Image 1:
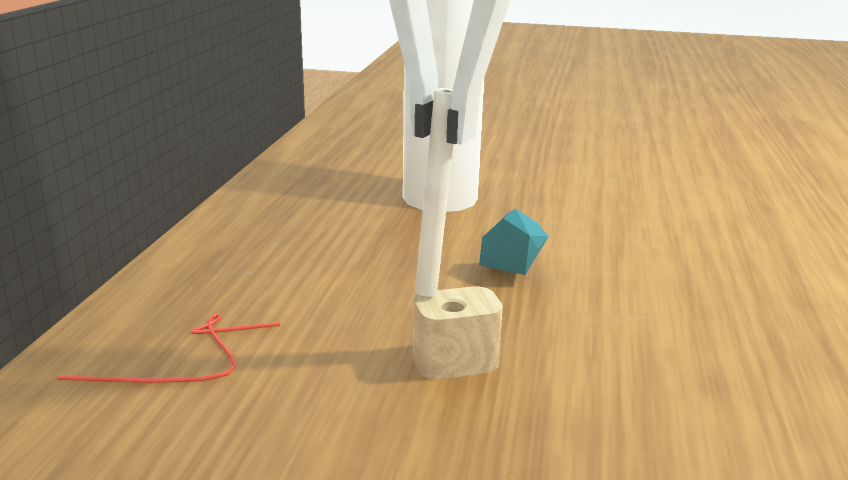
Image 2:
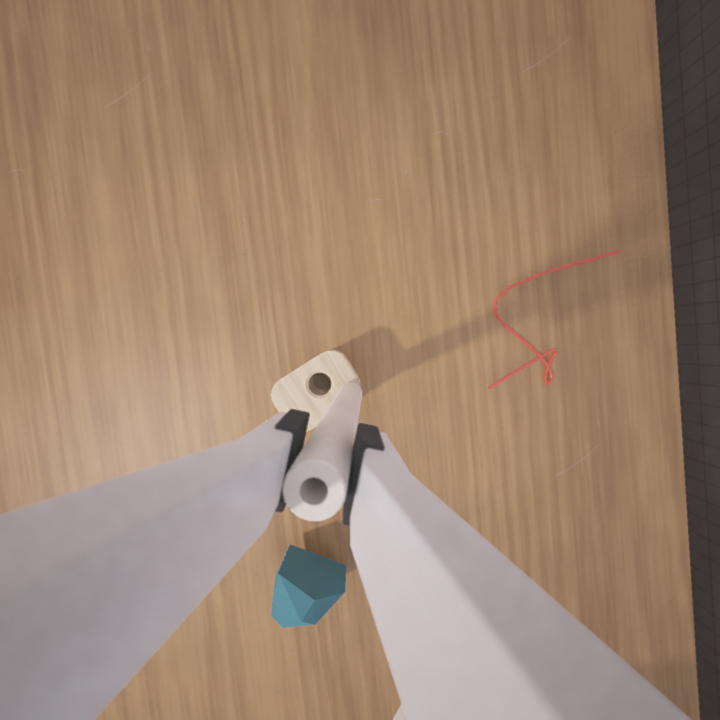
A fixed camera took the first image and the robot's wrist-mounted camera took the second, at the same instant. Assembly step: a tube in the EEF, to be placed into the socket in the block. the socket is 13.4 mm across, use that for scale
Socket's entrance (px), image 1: (452, 305)
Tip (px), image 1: (425, 291)
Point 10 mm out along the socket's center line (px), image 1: (453, 289)
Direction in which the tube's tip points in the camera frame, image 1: [-0.09, 0.91, 0.41]
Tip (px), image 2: (350, 393)
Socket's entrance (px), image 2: (319, 384)
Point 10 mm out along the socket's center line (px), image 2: (318, 386)
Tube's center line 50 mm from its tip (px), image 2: (342, 414)
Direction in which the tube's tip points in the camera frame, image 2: [0.03, -0.07, 1.00]
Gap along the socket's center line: 4 mm
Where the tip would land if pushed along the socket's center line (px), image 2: (350, 392)
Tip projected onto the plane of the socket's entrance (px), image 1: (425, 296)
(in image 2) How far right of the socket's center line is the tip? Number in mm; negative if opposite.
18
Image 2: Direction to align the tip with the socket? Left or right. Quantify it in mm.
Left, 18 mm
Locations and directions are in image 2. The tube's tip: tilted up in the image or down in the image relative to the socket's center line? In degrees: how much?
Up, 1°
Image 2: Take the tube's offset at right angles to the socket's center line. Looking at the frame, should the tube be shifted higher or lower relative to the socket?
Higher
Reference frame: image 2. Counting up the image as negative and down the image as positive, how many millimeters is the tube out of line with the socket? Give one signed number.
+5 mm
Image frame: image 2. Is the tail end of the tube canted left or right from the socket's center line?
Left
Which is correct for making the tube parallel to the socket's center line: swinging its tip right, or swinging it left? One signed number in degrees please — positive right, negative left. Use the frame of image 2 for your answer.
-4
